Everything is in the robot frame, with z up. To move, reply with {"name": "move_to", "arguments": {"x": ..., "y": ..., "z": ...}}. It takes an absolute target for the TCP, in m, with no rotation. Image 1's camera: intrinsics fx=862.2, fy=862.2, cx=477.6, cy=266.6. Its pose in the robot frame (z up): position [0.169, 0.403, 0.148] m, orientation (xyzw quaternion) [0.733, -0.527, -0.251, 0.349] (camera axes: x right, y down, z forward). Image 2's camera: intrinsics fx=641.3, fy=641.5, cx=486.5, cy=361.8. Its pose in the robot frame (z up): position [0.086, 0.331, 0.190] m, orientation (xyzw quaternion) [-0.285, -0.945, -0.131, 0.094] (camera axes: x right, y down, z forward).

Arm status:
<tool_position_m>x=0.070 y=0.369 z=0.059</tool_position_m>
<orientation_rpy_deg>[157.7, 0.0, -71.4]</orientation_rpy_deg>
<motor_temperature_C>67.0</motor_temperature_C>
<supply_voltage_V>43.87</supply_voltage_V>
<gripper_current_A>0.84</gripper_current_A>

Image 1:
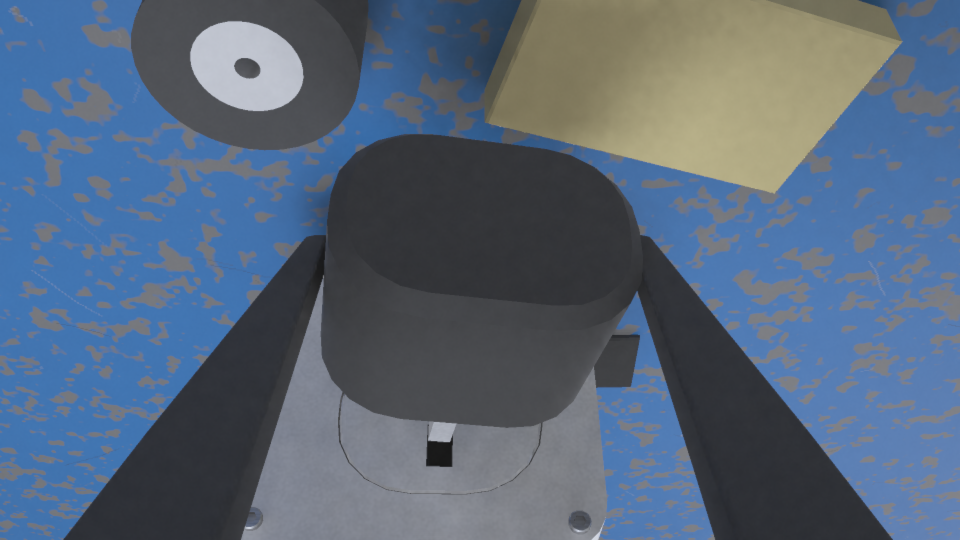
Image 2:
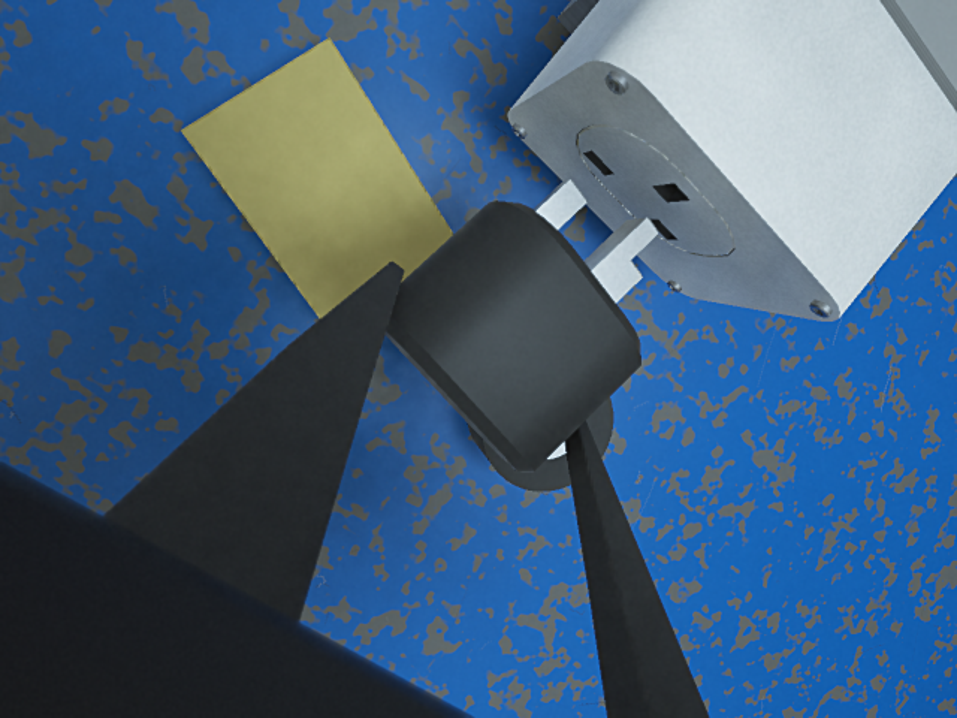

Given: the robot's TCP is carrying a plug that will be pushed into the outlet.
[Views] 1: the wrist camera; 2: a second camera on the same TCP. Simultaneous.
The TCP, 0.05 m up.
{"name": "move_to", "arguments": {"x": 0.070, "y": 0.369, "z": 0.109}}
